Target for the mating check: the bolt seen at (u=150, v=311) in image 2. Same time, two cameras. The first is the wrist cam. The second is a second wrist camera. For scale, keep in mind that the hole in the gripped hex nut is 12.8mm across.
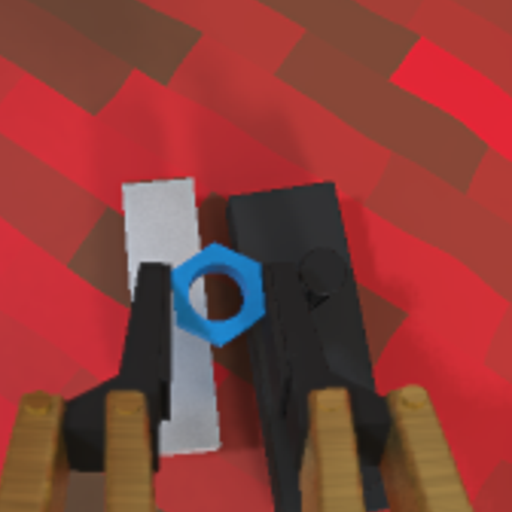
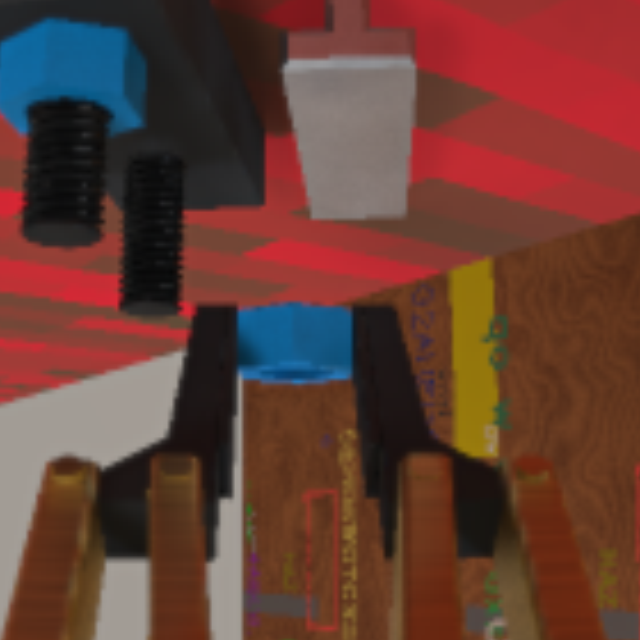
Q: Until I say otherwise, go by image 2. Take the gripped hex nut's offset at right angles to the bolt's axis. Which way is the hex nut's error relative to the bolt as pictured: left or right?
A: Right
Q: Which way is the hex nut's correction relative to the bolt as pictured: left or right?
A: Left
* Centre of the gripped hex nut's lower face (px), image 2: (295, 315)
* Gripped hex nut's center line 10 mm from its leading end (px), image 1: (218, 292)
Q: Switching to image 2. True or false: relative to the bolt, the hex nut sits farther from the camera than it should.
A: False
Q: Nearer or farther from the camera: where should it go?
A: farther
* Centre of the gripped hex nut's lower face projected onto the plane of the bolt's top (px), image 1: (215, 300)
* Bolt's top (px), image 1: (324, 270)
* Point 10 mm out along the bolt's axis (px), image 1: (332, 262)
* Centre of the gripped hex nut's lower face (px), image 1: (215, 299)
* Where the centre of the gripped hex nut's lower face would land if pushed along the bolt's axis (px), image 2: (295, 302)
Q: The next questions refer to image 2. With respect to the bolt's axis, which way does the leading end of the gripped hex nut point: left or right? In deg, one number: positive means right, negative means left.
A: 0
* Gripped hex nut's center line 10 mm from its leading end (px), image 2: (295, 372)
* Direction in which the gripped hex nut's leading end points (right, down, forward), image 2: [0.00, -0.98, 0.21]
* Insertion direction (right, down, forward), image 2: [0.00, -0.98, 0.21]
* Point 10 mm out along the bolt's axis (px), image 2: (149, 365)
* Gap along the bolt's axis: 2.3 mm
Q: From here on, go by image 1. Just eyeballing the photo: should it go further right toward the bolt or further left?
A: It should go further right.
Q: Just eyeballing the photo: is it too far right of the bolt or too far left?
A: It's too far left.
